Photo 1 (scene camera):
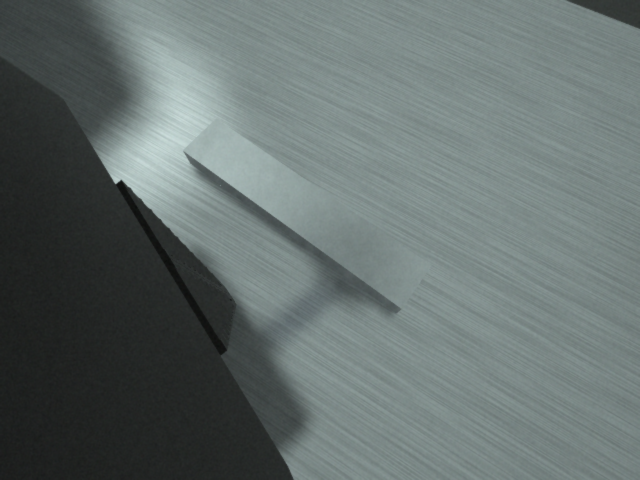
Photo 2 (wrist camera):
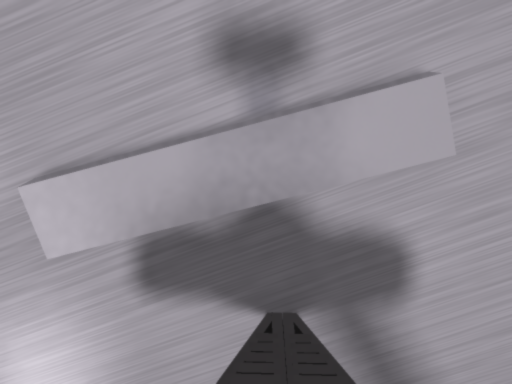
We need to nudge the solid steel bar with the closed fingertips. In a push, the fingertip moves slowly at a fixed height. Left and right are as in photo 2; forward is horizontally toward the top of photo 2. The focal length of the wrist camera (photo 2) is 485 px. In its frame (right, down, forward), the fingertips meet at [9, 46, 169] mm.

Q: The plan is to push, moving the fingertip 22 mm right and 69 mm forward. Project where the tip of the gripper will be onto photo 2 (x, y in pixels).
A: [355, 125]

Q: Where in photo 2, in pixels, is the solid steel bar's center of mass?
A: [234, 166]

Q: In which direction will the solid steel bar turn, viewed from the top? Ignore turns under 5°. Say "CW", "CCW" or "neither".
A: CCW
